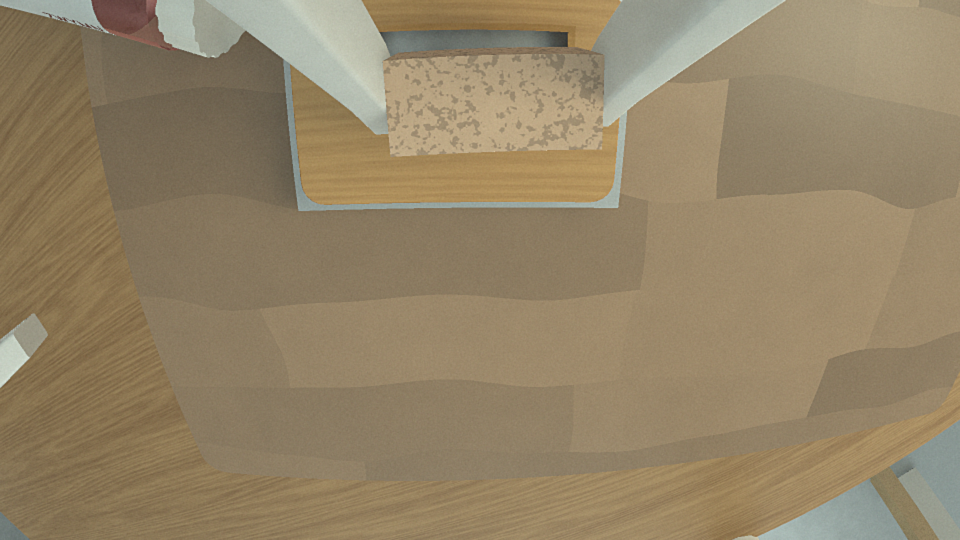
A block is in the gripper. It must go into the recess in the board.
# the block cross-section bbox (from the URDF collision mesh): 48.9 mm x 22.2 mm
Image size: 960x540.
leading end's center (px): [489, 87]
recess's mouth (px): [472, 78]
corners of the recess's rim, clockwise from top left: [374, 32], [568, 32], [564, 127], [378, 128]
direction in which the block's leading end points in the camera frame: [-0.03, -0.45, 0.89]
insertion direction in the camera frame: [-0.03, -0.45, 0.89]
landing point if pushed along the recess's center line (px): [488, 83]

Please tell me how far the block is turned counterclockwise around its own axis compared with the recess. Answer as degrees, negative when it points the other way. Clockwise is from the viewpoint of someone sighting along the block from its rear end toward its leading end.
+2

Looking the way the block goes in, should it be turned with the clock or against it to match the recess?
With it

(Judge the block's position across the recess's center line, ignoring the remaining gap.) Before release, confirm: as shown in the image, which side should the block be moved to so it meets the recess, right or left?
Left

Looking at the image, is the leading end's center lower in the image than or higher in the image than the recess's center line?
lower

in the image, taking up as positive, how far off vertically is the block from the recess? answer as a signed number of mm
-1.5 mm
